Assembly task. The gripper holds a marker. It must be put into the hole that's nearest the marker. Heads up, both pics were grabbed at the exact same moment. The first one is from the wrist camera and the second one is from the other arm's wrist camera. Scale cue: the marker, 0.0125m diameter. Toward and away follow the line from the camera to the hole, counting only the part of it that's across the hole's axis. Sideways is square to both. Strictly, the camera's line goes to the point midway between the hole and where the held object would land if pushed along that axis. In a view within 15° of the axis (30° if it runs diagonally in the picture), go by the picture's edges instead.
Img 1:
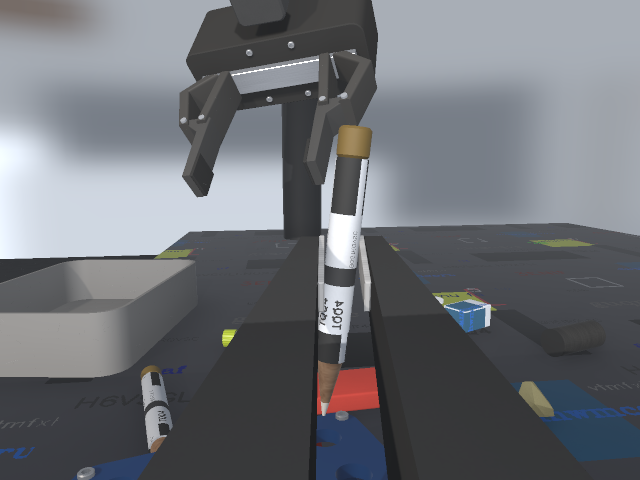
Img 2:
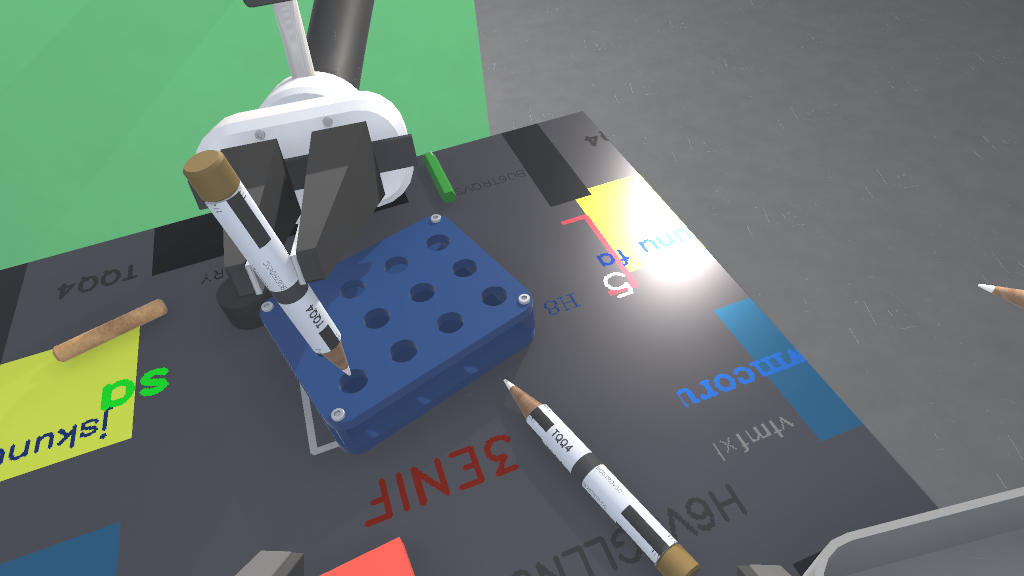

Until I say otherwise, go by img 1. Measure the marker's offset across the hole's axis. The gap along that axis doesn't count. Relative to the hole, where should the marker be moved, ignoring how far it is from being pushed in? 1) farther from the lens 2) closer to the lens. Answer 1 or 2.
2
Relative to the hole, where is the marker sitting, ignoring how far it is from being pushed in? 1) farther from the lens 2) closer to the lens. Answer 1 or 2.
1
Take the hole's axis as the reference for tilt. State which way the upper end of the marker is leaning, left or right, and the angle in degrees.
Right, 7 degrees
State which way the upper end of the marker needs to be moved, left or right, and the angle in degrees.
Left, 7 degrees
